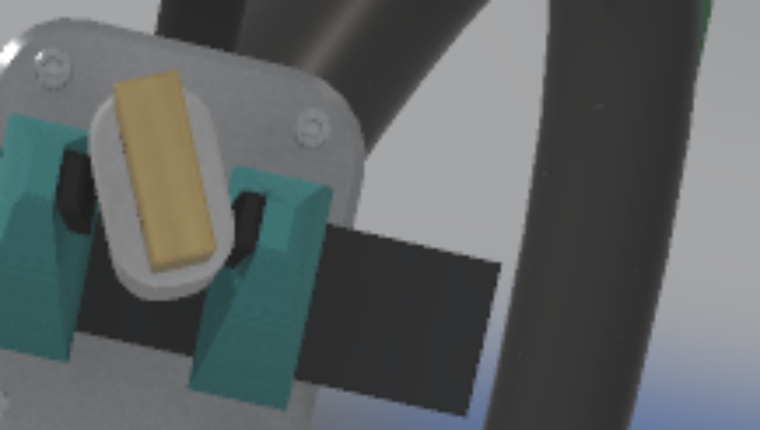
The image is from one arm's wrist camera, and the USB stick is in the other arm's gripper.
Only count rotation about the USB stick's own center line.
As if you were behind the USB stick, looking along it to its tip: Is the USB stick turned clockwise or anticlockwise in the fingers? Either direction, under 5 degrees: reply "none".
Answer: Clockwise

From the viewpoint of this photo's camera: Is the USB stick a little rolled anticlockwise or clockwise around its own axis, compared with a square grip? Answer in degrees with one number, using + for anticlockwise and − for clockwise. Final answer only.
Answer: 24.6
